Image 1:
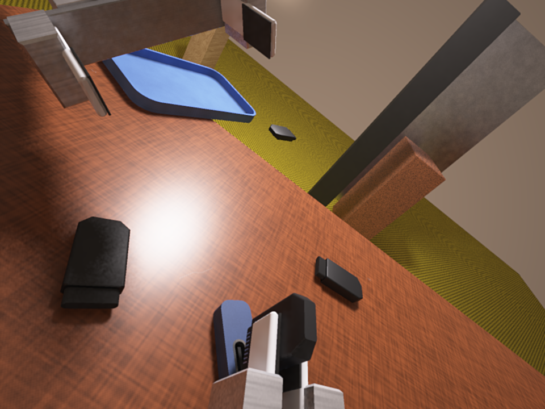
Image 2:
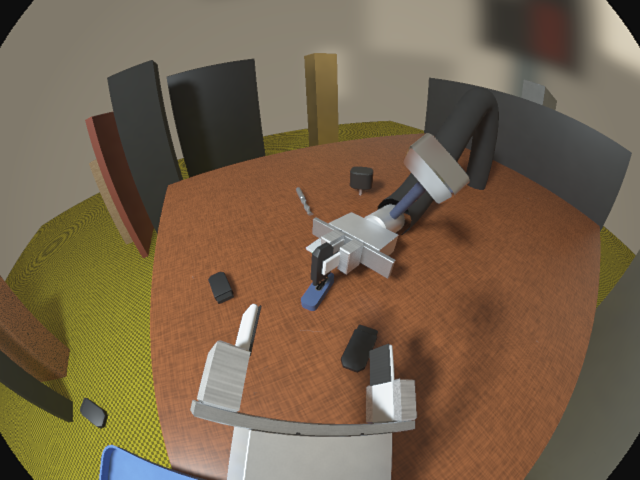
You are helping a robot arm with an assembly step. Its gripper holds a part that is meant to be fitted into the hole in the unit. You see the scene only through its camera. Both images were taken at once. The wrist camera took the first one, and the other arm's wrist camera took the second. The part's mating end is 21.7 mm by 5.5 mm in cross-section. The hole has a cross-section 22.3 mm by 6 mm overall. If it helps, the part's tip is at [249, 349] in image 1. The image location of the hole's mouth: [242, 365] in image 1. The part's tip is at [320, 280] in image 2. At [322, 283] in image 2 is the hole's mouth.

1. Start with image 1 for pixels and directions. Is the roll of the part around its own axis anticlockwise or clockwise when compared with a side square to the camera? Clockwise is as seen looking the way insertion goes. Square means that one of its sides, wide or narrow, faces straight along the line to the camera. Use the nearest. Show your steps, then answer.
Across its tip, its midline runs from [246, 375] to [252, 327]
Square to the camera, that would run from [258, 373] to [241, 327]
So it's rolled about 33° clockwise
Answer: clockwise
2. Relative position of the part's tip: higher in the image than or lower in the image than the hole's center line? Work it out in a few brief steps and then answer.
Tip at [249, 349], hole at [242, 365]
Gap along the axis ≈ 8.3 mm
Pushed straight in, it lands at [241, 356]
Its miss has a component of 8.2 px toward the top of the picture
Scale that way ≈ 2.17 px/mm
Offset = 8.2 / 2.17 = 3.8 mm
Answer: higher
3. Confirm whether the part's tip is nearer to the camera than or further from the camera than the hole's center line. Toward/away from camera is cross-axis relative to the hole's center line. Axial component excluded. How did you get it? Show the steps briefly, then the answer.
Image 1: tip at [249, 349], hole at [242, 365]
Image 2: tip at [320, 280], hole at [322, 283]
Let g be the gap along the axis, d the offset away from image 1's camera, and s the offset downward in image 1
s ≈ -3.8 mm
In image 1 it looks 6.0 mm out along the axis: 0.56 g + 0.83 d + 0.02 s = 6.0
In image 2 it looks -2.1 mm across the axis (right is positive): -1.0 d + 0.09 s = -2.1
Solving: g = 8.2 mm, d = 1.8 mm
Answer: further
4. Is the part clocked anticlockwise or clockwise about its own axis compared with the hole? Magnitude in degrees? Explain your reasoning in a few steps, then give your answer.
Across its tip, its midline runs from [246, 375] to [252, 327]
Matched to the hole, that would run from [252, 375] to [247, 326]
So it's rolled about 16° clockwise
Answer: 16° clockwise
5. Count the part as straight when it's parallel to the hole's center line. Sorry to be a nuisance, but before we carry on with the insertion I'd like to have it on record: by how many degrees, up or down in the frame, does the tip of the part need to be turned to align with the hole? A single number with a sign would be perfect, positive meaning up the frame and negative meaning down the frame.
-5°
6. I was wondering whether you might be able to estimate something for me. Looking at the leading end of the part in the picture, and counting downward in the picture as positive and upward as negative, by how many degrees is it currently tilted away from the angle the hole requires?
-5°
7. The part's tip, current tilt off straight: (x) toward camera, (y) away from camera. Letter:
y
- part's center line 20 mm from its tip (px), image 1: [271, 339]
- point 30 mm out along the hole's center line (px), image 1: [276, 341]
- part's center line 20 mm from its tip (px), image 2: [321, 267]
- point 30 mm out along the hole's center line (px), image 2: [321, 264]
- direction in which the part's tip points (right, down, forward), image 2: [-0.07, 0.82, 0.56]
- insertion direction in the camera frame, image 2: [0.04, 0.78, 0.63]
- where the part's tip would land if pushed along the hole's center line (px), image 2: [320, 285]
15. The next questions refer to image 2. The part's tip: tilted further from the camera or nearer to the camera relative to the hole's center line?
nearer
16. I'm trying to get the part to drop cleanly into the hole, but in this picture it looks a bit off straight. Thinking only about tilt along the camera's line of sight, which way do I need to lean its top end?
Toward the camera
